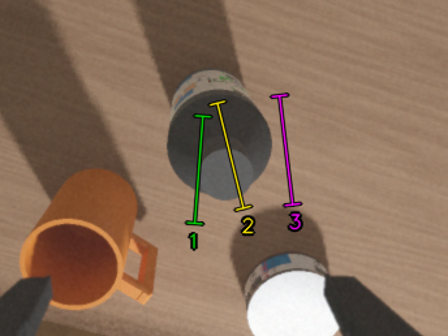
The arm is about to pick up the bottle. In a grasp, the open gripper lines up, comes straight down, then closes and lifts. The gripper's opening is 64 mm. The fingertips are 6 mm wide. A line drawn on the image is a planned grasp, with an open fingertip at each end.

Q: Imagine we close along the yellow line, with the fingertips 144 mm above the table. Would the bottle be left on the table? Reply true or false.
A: false
